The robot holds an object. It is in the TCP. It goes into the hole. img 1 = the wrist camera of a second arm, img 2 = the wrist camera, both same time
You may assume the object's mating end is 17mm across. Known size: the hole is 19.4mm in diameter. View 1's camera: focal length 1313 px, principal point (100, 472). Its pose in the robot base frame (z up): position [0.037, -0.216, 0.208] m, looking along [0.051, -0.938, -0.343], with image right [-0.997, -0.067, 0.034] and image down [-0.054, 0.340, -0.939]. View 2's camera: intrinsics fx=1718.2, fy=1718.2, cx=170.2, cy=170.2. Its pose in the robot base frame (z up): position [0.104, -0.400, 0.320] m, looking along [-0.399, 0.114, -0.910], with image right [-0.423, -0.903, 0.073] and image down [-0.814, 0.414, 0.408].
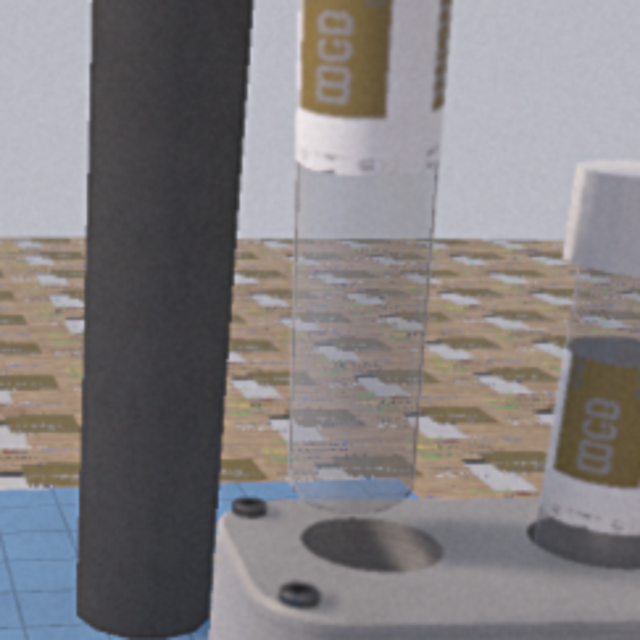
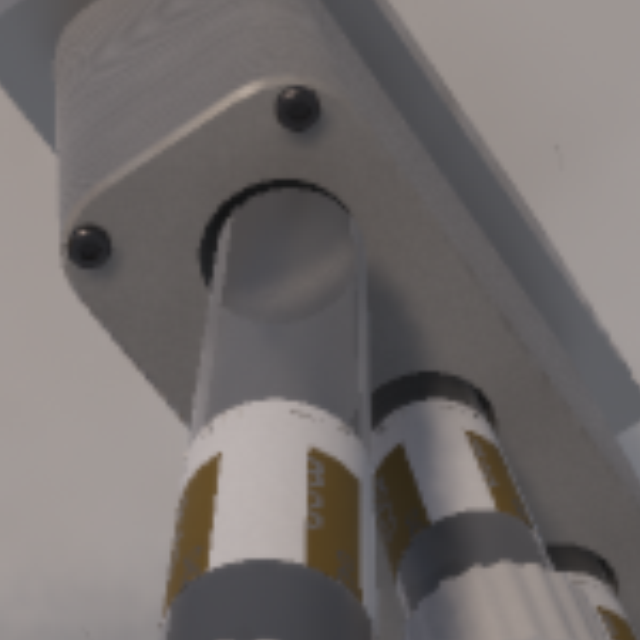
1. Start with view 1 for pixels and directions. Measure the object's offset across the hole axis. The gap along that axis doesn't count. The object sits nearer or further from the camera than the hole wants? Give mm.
Further, 1 mm.
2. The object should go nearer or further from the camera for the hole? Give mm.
Nearer, 1 mm.
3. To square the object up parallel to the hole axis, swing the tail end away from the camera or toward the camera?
away
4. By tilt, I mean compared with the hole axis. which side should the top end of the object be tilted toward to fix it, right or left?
right
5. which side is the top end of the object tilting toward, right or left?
left
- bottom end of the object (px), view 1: (350, 486)
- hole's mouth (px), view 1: (371, 543)
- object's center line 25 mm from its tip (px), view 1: (359, 316)
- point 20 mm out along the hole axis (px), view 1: (387, 405)
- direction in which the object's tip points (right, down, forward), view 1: [0.04, 0.88, 0.47]
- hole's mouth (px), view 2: (280, 252)
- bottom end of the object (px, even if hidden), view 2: (291, 252)
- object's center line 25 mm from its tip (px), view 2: (284, 363)
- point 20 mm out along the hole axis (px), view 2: (304, 336)
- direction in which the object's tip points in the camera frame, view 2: [0.09, -0.41, 0.91]
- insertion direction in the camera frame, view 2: [-0.07, -0.41, 0.91]
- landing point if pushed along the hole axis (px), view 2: (282, 223)
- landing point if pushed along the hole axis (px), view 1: (344, 537)
